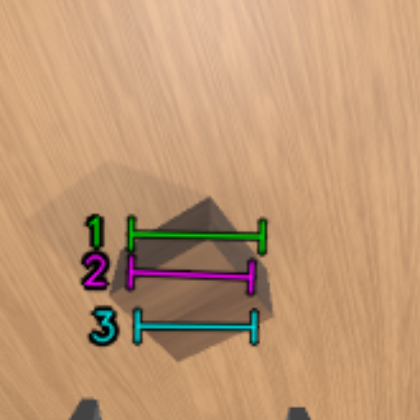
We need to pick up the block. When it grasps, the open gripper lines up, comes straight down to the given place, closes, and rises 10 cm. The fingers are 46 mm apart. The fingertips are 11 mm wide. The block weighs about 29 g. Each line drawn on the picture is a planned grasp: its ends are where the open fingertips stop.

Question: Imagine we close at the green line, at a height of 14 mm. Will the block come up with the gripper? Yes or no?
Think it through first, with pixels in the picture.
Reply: Open fingertips: (131, 234) and (262, 236)
Way in: clear.
The fingers overlap it by 14 mm from their tips.
They meet a corner or a slope.
That's too steep for friction to hold.
Answer: No
